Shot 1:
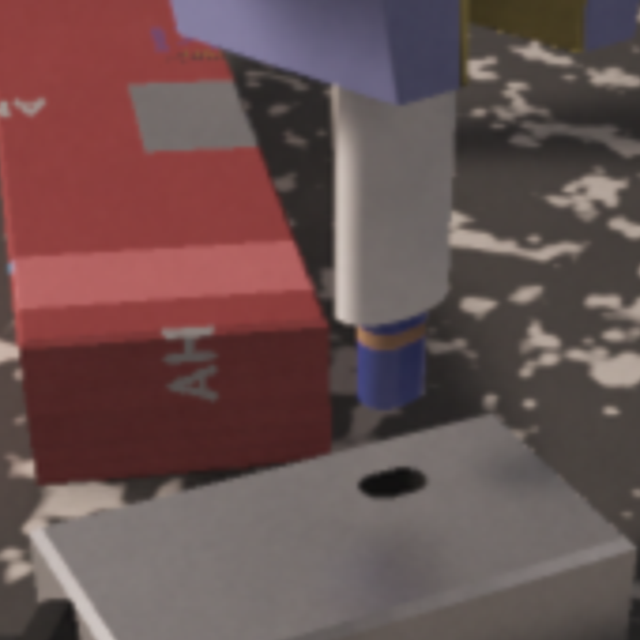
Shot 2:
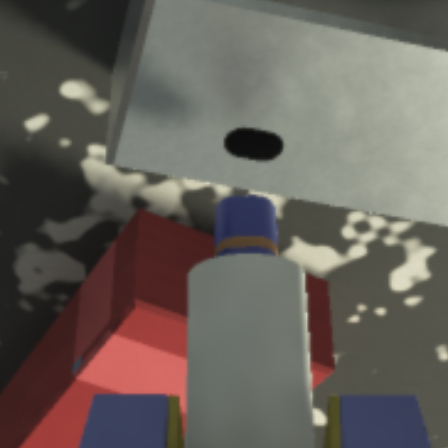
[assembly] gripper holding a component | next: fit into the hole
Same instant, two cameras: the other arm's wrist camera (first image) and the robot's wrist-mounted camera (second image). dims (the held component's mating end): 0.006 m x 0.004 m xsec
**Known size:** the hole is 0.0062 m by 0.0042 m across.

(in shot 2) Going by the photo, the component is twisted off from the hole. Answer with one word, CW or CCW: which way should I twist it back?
CW
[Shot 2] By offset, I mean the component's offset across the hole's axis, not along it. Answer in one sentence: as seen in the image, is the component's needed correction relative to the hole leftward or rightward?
Its needed correction is rightward.
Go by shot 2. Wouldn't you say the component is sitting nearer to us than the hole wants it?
No
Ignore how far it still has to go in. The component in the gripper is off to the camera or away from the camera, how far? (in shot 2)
Away from the camera, 1 mm.
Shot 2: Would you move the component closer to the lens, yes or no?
Yes
